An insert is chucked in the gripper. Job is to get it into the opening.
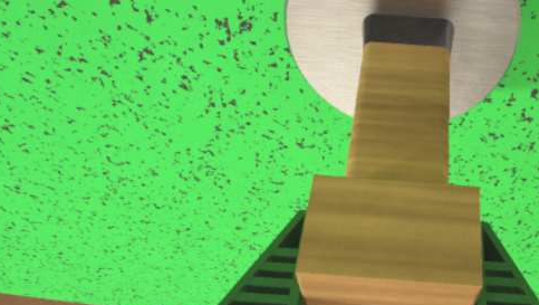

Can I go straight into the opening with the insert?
Yes. It's lined up and straight, so push it straight in.

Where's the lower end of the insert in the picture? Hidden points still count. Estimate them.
(405, 69)

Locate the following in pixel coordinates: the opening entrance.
(407, 47)

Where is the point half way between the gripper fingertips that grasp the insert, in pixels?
(392, 231)

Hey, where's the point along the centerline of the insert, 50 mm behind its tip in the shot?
(397, 170)

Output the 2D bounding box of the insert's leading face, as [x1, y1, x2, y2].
[366, 42, 447, 93]

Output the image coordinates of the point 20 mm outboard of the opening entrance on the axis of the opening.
(404, 81)

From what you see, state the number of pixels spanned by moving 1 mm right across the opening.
2.5

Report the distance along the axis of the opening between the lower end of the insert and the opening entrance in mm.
13.0 mm

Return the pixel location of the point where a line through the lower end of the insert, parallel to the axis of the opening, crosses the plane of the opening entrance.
(407, 47)

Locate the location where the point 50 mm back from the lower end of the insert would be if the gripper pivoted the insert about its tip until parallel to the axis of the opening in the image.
(398, 170)

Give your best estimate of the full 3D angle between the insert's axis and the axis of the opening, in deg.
0°
